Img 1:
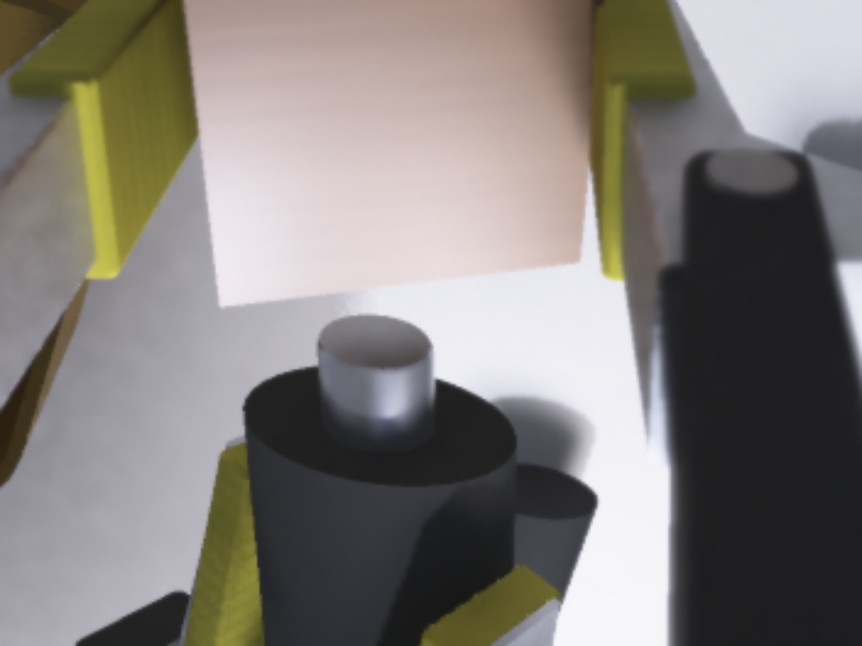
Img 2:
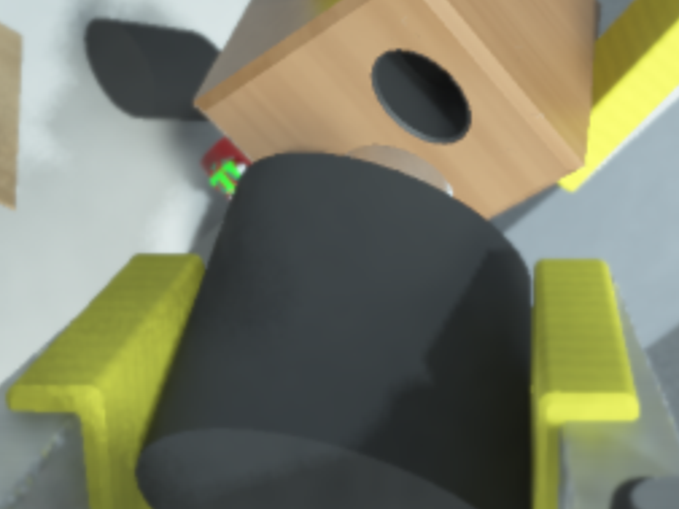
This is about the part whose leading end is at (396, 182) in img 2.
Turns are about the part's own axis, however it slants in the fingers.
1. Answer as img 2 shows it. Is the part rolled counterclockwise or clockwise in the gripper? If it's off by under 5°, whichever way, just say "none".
clockwise
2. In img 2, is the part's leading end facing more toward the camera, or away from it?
away
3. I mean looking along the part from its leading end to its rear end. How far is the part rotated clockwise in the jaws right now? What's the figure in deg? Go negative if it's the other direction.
-28
